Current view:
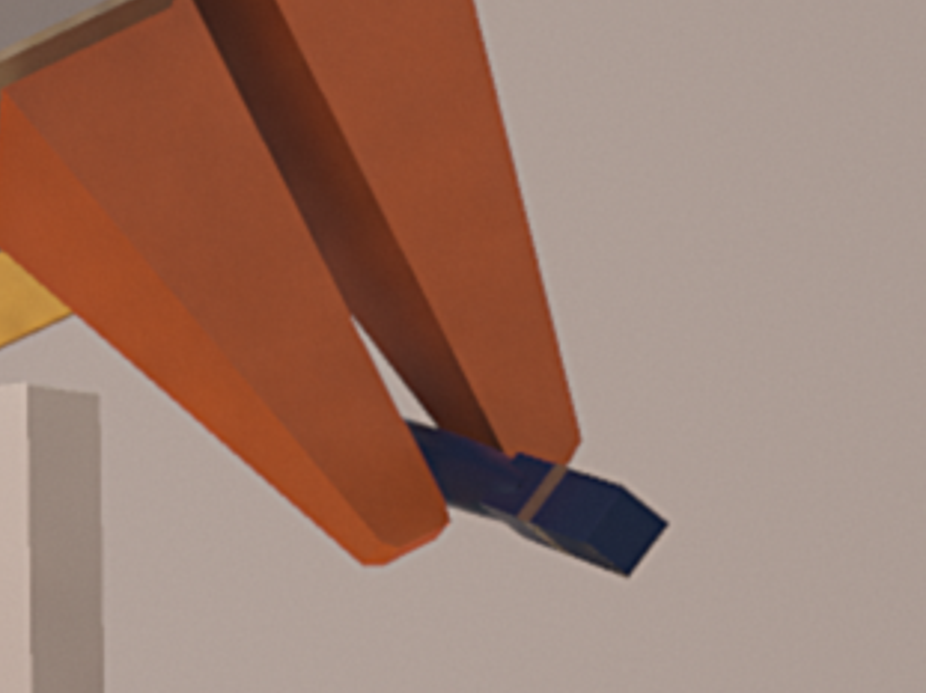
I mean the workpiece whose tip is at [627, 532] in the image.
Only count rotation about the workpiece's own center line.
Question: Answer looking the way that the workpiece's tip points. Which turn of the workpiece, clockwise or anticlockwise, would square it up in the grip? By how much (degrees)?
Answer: Anticlockwise, 30°
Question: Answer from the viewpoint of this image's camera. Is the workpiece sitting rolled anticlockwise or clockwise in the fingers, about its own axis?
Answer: Anticlockwise
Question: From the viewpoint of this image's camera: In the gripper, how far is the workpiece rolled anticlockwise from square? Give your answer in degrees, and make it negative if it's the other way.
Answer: +30
